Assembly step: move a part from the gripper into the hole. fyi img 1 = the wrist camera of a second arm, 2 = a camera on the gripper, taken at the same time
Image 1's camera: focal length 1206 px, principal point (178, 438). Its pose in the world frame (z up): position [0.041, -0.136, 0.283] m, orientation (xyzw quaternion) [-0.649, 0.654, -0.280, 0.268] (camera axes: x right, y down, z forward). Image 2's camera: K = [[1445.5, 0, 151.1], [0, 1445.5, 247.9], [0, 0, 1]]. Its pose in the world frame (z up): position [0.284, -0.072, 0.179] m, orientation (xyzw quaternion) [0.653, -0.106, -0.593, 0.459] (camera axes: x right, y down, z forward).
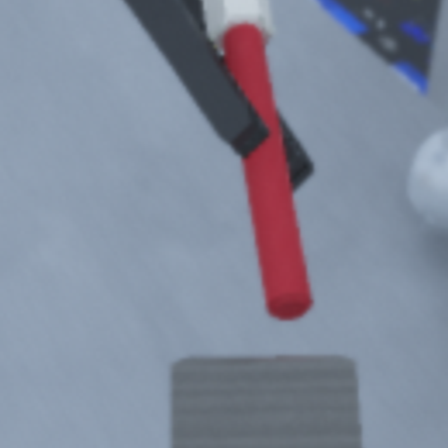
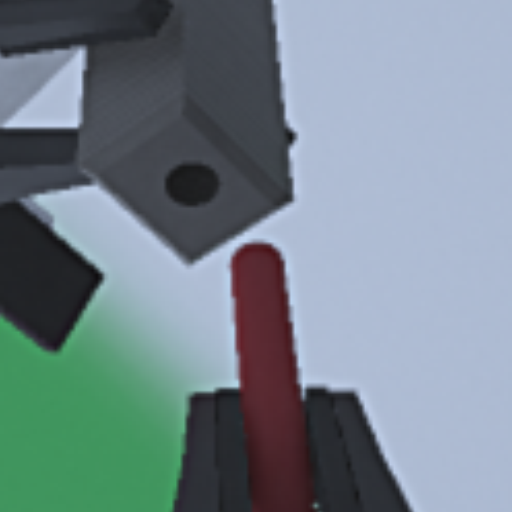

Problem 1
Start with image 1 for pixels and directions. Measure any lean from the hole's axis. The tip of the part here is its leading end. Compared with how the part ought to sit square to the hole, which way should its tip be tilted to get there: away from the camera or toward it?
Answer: Away from the camera
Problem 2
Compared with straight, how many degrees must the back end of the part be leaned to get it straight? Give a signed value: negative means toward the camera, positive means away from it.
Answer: -5°
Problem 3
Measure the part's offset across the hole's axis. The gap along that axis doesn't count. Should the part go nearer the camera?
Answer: Yes
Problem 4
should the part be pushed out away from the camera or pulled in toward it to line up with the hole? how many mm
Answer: pulled in toward the camera, 5.0 mm
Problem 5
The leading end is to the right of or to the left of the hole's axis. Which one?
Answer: right
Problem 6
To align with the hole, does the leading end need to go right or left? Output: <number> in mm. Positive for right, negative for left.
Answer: -4.4
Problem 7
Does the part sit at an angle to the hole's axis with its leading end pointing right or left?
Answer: right
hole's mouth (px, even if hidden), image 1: (256, 385)
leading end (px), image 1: (290, 311)
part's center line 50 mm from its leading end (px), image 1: (238, 17)
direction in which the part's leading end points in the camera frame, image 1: [0.10, 0.88, -0.47]
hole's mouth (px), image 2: (192, 184)
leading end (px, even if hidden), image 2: (256, 260)
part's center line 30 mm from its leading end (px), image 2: (276, 449)
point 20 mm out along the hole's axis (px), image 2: (194, 307)
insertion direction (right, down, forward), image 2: [0.01, -0.65, 0.76]
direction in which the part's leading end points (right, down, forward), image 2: [0.00, -0.55, 0.84]
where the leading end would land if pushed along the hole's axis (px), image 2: (251, 188)
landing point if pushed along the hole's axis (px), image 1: (295, 402)
